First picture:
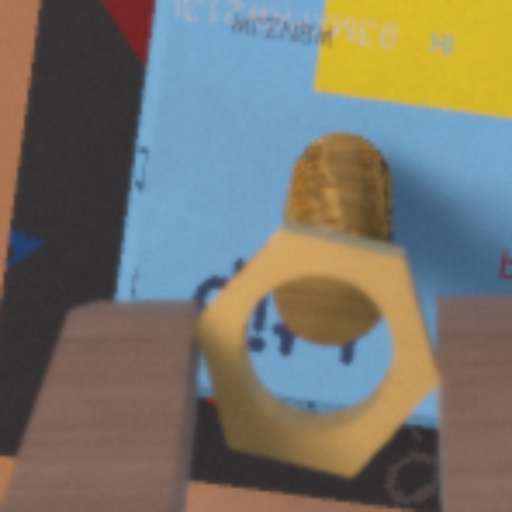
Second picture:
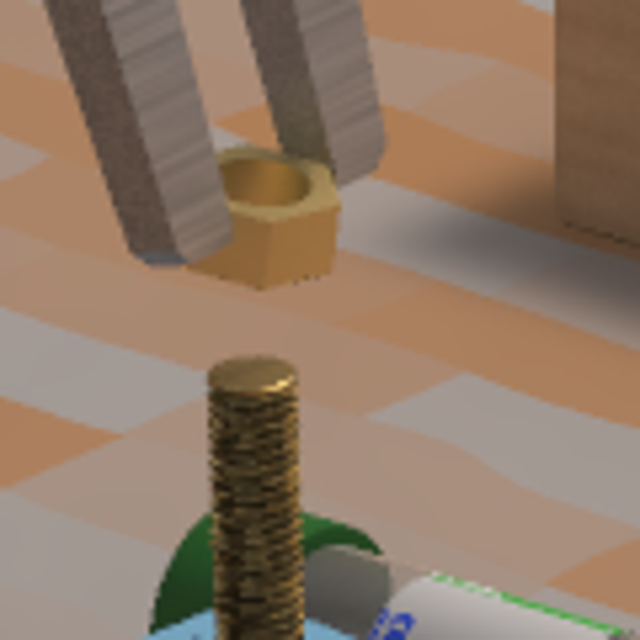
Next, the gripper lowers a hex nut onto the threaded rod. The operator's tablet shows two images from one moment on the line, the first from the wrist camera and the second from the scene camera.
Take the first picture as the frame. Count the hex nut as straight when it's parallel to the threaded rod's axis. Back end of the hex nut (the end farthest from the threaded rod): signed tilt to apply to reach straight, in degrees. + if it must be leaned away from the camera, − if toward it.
9°
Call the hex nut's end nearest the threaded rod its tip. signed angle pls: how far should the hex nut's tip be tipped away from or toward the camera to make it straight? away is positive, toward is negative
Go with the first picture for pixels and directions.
-9°
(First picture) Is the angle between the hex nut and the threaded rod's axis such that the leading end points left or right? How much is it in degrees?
right, 2 degrees
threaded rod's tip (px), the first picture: x=330, y=289
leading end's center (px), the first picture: x=321, y=337
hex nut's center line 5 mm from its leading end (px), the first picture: x=316, y=352
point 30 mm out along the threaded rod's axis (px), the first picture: x=308, y=507
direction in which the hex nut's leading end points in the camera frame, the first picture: [-0.01, 0.07, 1.00]
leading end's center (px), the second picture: x=251, y=253
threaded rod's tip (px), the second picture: x=252, y=372
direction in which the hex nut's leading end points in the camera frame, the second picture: [-0.09, 0.89, 0.45]
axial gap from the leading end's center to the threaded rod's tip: 8 mm
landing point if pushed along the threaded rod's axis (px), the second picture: x=254, y=371
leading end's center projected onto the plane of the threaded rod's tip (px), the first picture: x=326, y=289
